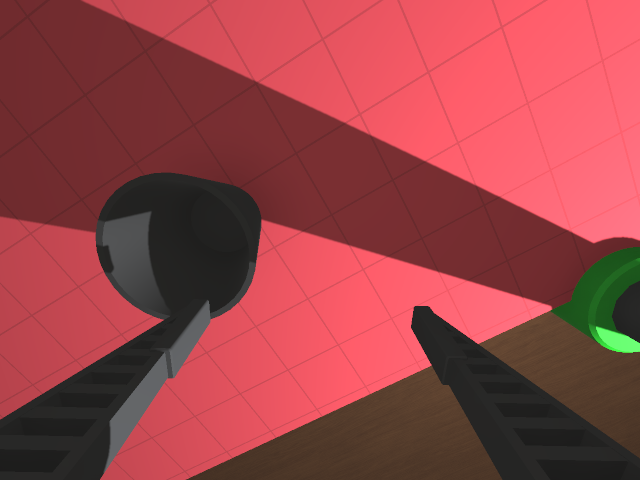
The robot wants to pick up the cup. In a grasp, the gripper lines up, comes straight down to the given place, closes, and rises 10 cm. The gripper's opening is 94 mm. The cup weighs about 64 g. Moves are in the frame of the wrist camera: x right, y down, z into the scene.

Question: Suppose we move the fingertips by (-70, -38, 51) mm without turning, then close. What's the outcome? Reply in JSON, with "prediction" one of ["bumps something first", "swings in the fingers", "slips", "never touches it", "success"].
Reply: {"prediction": "success"}

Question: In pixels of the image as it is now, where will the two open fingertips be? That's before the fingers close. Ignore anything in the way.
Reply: (130, 231) and (277, 236)

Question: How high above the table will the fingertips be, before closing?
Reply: 45 mm

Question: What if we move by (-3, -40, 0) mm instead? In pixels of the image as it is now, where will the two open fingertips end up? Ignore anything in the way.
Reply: (204, 223) and (406, 230)

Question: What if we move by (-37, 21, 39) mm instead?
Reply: (173, 329) and (330, 333)
